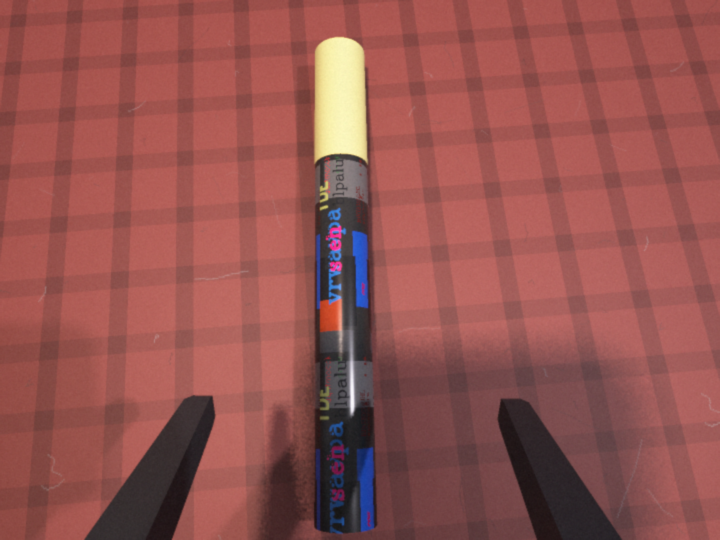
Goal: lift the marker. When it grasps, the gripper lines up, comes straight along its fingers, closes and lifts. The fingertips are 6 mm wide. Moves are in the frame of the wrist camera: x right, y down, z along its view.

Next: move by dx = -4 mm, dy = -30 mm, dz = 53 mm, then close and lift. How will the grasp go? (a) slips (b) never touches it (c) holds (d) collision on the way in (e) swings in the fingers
c

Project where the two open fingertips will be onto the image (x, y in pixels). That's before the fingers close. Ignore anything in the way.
[255, 252] and [433, 254]

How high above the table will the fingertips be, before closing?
8 mm
